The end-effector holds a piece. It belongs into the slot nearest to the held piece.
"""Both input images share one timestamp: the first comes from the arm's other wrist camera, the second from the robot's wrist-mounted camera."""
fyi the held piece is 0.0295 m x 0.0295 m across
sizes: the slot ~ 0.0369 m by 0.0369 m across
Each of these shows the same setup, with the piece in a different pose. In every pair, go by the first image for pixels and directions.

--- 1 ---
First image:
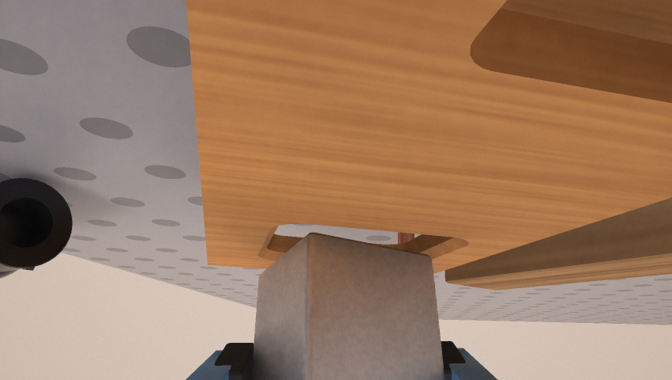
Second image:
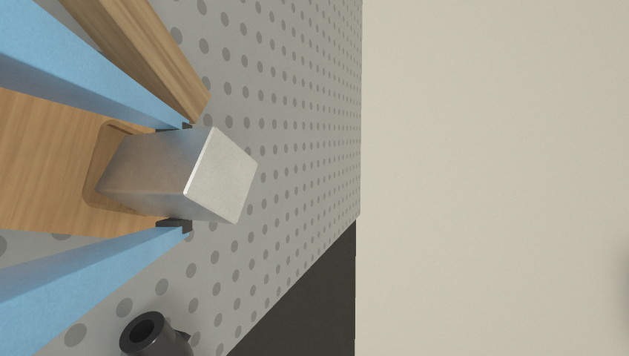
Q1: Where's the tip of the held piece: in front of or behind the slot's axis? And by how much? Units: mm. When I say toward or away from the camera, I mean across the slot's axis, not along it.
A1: 0.6 mm behind

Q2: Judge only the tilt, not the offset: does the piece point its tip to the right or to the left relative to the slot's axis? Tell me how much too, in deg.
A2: 2.2 deg left

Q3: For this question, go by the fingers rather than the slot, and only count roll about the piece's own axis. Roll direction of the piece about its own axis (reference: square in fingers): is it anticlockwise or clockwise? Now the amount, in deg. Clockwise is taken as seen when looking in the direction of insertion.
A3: 27.9 deg clockwise

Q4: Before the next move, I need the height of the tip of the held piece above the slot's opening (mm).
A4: 3.1

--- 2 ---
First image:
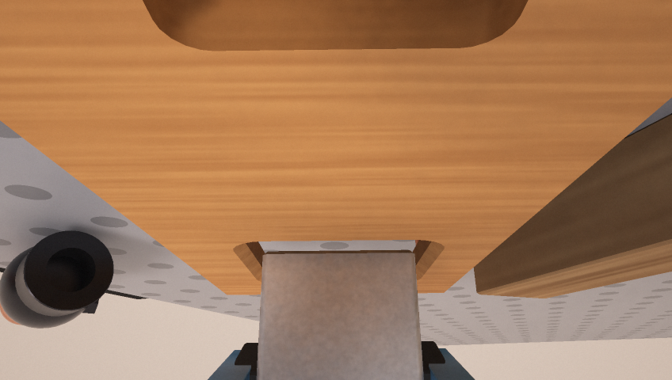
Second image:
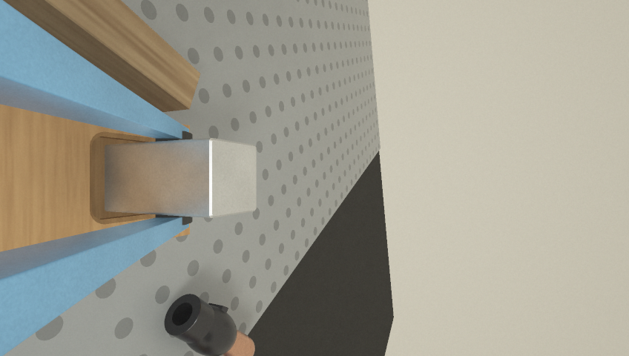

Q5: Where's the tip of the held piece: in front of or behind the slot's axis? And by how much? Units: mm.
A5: 0.0 mm

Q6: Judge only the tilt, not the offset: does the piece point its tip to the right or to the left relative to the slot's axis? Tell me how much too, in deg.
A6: 0.0 deg

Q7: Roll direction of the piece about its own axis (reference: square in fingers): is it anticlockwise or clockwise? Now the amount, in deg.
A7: 0.0 deg

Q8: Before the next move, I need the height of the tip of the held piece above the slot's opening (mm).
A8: 0.2

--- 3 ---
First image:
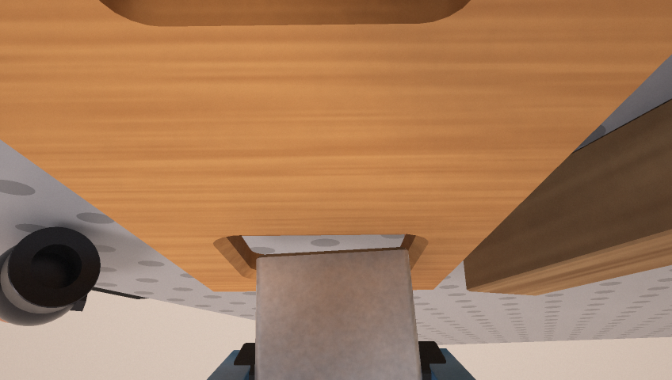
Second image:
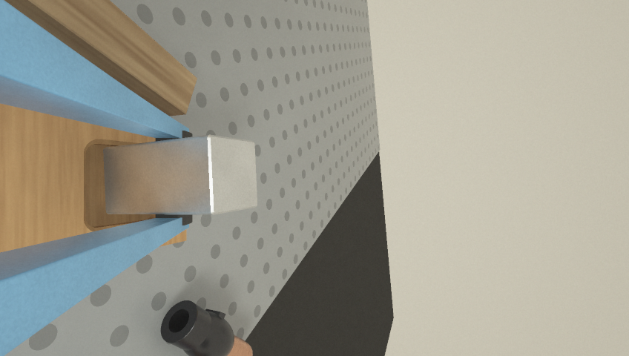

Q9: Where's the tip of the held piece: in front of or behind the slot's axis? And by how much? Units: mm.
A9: 2.1 mm behind

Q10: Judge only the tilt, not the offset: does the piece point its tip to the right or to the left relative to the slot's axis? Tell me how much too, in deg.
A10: 2.4 deg left

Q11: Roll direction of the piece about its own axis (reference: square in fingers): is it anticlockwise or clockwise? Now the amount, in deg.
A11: 1.1 deg anticlockwise

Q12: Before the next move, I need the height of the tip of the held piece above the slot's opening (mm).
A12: 0.7
